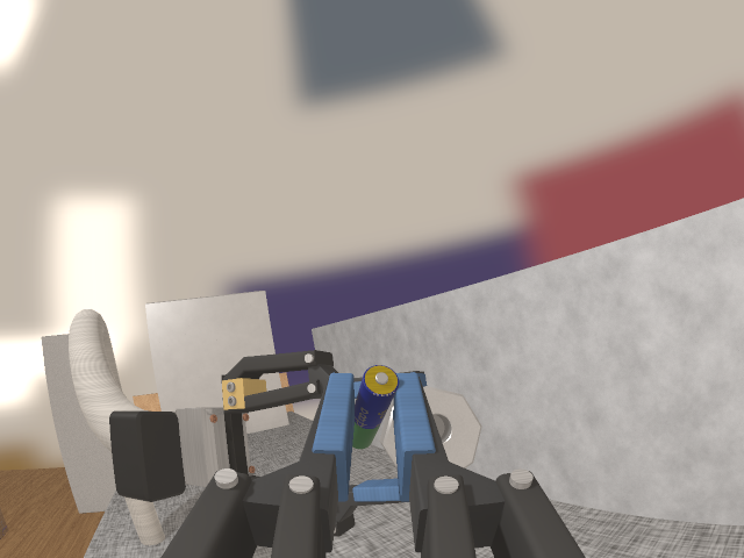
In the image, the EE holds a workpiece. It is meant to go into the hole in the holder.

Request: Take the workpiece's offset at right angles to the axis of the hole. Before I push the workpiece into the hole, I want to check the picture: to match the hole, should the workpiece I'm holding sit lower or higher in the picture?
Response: higher

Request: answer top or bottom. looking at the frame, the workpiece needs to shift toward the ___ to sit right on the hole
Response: top

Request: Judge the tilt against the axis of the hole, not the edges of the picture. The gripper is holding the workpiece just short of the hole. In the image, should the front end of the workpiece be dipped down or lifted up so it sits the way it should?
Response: up

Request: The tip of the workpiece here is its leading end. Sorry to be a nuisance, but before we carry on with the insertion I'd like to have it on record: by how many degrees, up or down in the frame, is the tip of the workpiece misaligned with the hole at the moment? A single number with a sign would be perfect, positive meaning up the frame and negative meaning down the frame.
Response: -26°

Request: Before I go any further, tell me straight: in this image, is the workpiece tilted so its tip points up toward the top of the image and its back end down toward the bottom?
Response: No

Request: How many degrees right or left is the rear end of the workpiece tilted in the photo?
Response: 7° right.

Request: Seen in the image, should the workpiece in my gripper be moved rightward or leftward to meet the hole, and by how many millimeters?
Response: Rightward, 32.6 mm

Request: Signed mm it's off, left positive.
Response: 32.6 mm
